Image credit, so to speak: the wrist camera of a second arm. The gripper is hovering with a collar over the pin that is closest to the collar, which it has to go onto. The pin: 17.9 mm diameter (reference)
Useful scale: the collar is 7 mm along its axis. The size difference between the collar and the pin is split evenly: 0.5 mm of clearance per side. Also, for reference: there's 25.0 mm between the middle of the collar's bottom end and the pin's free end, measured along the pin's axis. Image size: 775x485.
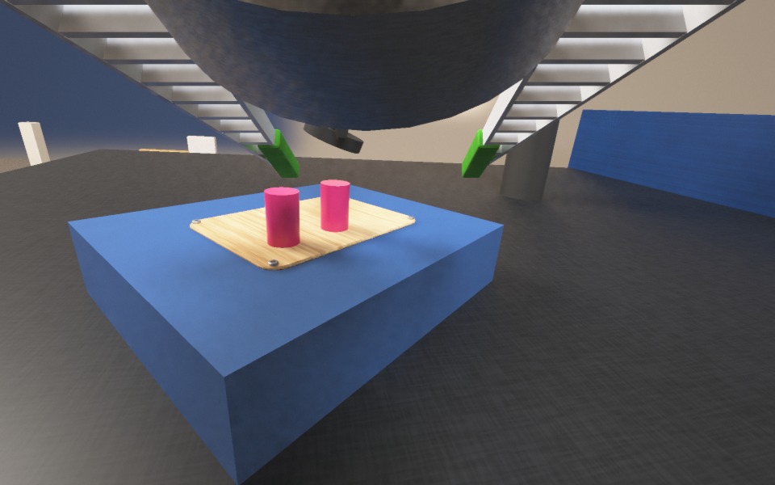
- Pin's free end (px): (335, 182)
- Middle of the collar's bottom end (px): (331, 141)
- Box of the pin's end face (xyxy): [320, 179, 349, 186]
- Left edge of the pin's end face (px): (320, 182)
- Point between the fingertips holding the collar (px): (332, 138)
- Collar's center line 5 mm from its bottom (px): (334, 132)
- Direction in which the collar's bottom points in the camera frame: [-0.41, 0.86, 0.31]
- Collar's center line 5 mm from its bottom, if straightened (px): (331, 132)
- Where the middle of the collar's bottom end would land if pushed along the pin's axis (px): (331, 184)
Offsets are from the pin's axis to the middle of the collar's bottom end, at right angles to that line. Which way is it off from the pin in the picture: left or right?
Left
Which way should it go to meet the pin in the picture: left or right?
Right
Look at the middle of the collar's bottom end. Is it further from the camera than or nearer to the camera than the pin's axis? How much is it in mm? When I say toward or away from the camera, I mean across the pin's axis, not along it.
Hard to tell from this view: somewhere between 6.0 mm nearer and 6.0 mm further. A closer look or another angle would help.
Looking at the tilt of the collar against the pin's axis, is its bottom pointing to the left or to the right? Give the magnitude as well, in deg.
Left, 20°
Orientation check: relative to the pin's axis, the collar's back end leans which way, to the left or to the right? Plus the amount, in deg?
Right, 20°
